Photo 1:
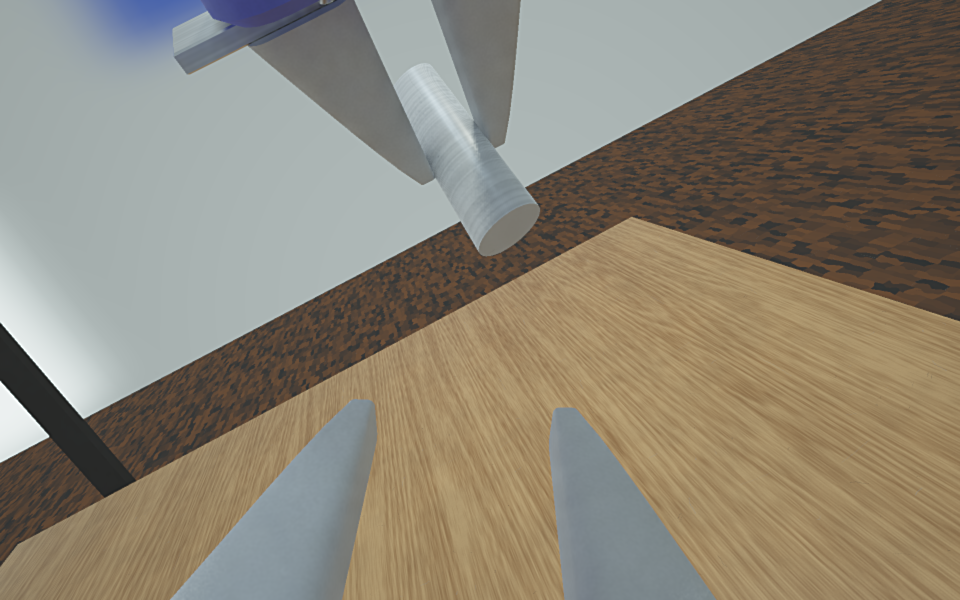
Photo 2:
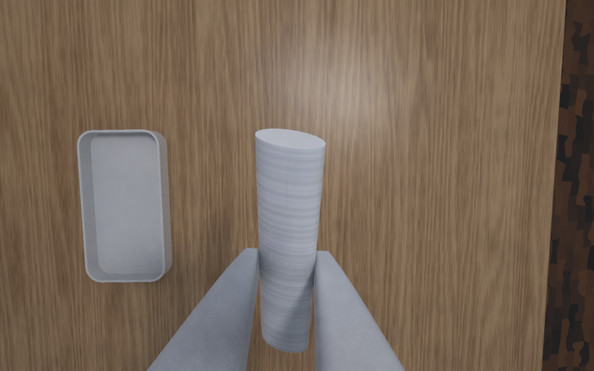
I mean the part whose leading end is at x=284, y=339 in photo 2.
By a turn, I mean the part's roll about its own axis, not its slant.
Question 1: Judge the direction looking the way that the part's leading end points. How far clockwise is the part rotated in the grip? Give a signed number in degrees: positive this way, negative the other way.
18.2

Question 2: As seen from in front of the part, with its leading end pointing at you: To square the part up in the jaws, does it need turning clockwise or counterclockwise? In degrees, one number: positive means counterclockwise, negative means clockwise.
-18.2

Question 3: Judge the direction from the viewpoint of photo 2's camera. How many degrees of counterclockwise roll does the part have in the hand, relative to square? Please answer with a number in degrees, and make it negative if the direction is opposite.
-18.2

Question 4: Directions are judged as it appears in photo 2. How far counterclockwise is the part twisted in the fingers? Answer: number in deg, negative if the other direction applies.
-18.2
